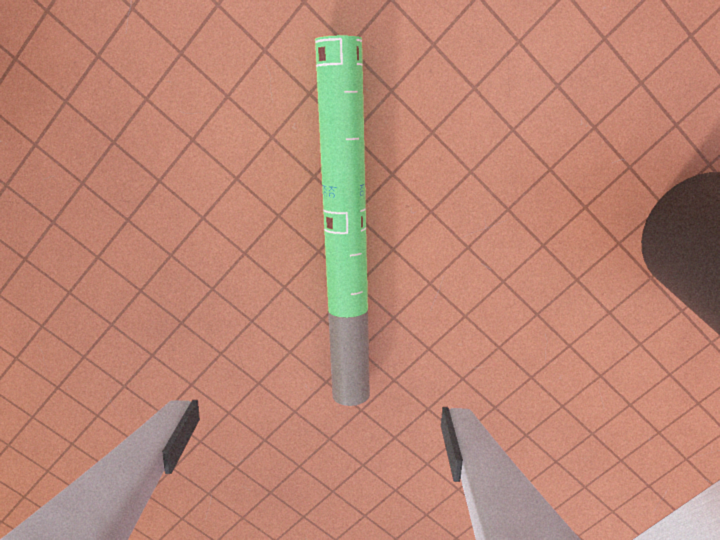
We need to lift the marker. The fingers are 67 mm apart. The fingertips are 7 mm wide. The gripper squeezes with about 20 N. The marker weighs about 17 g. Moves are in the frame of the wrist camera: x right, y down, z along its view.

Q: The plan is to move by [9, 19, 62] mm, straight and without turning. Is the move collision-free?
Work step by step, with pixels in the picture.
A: Path of the gripper's tip: [320, 412] to [354, 415]
Height above the table: 76 mm to 24 mm
Nothing is in the way.
Answer: Yes

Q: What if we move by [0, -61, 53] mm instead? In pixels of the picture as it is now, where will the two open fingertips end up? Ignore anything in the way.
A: [244, 212] and [418, 217]

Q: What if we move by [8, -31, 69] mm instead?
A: [271, 289] and [432, 293]
